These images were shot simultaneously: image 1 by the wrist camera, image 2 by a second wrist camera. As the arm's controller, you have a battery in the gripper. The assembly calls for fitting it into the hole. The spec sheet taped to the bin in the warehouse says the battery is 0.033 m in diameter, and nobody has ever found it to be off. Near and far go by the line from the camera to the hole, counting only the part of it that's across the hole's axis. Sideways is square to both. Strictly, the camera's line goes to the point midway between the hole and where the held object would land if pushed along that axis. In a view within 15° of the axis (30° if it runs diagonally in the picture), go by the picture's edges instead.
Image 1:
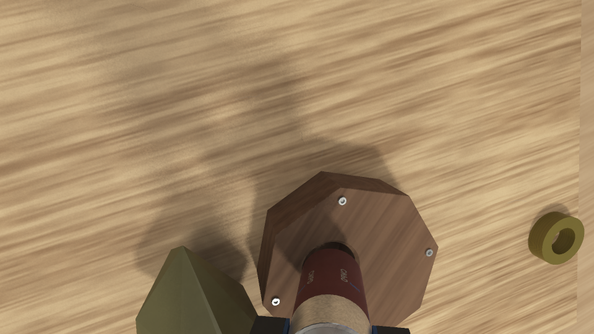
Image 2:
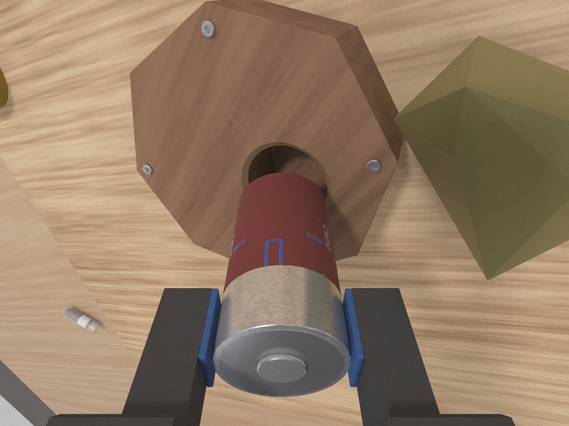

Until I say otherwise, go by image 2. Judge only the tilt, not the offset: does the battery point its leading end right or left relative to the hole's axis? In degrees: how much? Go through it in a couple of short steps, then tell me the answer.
Leading end at (282, 209)
50 mm back along its center line: (281, 326)
If it were straight, that would be at (216, 306)
The difference has a component of 64.0 px right
At about 3.8 px/mm, that's 64.0 / 3.8 = 16.8 mm
Its back end leans asin(16.8 / 50) = 20° that way, so its leading end points left
Answer: Left, 20 deg
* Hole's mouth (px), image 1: (330, 269)
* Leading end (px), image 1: (331, 276)
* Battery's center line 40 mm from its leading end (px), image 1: (330, 325)
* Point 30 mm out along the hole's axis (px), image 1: (349, 303)
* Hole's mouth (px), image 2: (284, 187)
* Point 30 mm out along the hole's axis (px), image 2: (253, 229)
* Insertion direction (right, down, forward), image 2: [0.34, -0.52, 0.79]
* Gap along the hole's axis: 11.1 mm
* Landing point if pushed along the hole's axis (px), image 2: (292, 195)
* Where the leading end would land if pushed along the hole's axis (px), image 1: (325, 265)
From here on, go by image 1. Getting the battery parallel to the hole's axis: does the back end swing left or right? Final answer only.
Right
